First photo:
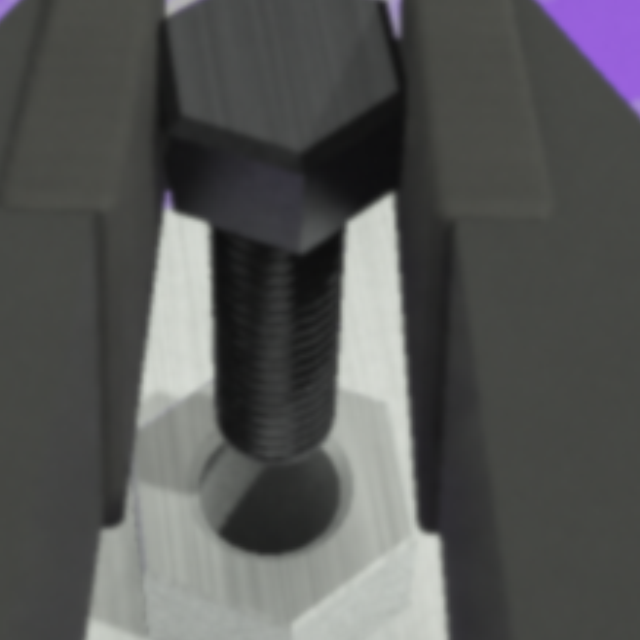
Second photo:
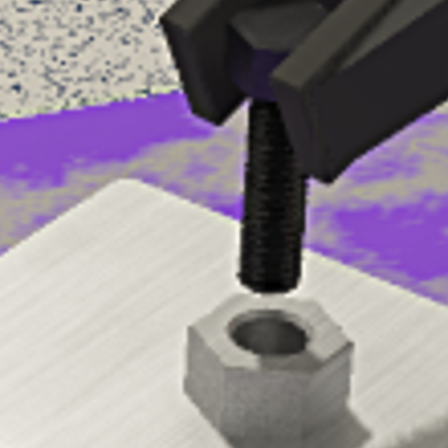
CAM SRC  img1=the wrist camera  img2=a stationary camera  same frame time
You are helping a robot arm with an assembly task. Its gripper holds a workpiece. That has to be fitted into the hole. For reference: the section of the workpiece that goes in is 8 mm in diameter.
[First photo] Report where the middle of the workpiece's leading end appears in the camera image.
(275, 413)
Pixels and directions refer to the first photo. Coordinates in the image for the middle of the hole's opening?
(269, 484)
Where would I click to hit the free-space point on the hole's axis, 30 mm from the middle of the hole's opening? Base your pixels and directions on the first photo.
(271, 221)
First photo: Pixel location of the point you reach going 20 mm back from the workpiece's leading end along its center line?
(277, 233)
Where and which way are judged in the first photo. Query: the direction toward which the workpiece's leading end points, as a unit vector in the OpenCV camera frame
[-0.01, 0.65, 0.76]
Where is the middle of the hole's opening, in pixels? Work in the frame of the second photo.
(270, 332)
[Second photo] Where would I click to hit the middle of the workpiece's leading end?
(268, 280)
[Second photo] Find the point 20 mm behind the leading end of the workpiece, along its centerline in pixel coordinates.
(279, 137)
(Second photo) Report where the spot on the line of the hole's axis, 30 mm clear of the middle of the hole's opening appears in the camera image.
(287, 120)
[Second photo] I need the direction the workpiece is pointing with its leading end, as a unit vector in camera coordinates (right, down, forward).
[-0.10, 0.79, 0.60]
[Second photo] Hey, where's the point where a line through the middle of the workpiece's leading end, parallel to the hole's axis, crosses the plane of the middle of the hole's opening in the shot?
(264, 333)
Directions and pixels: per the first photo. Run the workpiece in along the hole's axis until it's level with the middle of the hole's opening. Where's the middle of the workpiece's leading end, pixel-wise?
(274, 473)
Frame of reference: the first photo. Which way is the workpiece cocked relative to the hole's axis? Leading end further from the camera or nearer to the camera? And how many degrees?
0°
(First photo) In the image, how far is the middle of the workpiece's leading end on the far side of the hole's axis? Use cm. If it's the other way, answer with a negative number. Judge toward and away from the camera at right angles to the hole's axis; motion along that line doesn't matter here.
0.1
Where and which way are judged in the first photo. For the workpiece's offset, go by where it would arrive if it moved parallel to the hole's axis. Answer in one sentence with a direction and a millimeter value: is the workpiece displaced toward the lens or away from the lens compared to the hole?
It is displaced 1 mm away from the lens.
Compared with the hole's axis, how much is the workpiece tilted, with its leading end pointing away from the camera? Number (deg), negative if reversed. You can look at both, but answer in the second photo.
0
